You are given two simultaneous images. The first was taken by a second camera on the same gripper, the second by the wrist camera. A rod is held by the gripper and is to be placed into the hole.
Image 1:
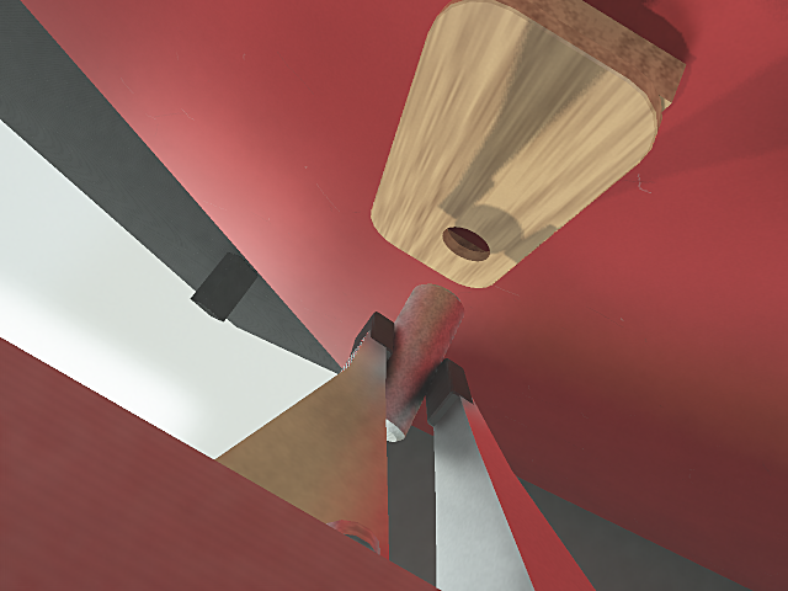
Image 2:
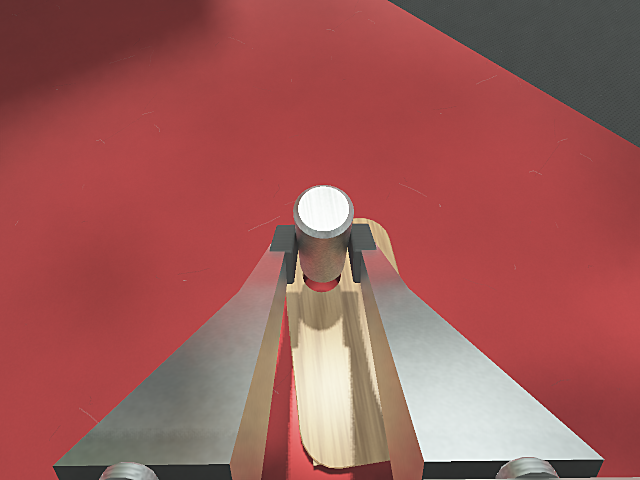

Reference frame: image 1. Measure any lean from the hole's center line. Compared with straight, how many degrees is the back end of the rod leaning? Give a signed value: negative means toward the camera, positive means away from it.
-6°
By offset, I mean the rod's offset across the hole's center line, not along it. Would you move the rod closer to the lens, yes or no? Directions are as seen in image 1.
No
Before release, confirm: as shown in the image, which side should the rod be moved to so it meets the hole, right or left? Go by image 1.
Left
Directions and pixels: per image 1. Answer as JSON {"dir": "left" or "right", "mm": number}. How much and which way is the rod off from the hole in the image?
{"dir": "right", "mm": 1.2}
